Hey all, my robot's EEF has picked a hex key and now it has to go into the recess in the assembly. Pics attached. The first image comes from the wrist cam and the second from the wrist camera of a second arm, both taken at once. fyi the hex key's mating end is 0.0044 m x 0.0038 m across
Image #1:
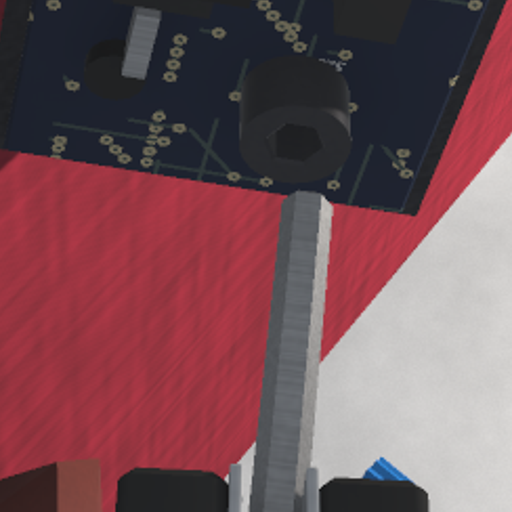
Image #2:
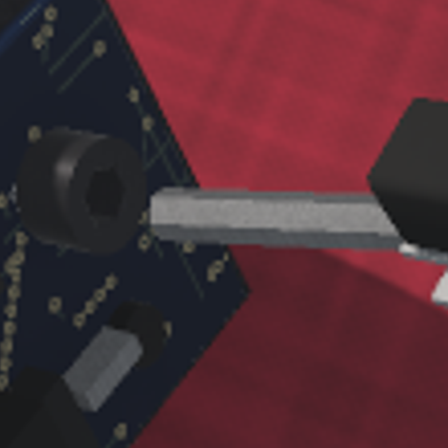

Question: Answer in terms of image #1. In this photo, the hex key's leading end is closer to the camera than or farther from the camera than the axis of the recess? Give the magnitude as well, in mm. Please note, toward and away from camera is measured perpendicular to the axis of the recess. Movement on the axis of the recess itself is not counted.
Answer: closer, 1.2 mm
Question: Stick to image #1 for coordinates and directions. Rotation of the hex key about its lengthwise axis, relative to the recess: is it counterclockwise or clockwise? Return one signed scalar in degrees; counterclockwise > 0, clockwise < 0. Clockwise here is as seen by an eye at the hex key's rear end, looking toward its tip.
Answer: 8.9
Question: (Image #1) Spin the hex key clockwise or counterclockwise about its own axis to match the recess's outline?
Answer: clockwise
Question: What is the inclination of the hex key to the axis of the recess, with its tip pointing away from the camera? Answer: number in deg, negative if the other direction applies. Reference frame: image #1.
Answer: -12.1
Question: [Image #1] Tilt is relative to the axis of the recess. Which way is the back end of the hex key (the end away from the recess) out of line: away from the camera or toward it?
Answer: Away from the camera
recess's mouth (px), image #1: (295, 145)
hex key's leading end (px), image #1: (307, 200)
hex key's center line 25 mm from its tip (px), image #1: (278, 499)
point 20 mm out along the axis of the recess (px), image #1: (296, 334)
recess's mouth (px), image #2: (107, 195)
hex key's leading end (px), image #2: (159, 213)
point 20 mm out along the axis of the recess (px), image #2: (288, 232)
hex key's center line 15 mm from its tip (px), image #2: (321, 220)
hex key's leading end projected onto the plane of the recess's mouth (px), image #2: (94, 200)
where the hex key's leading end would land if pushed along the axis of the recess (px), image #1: (306, 135)
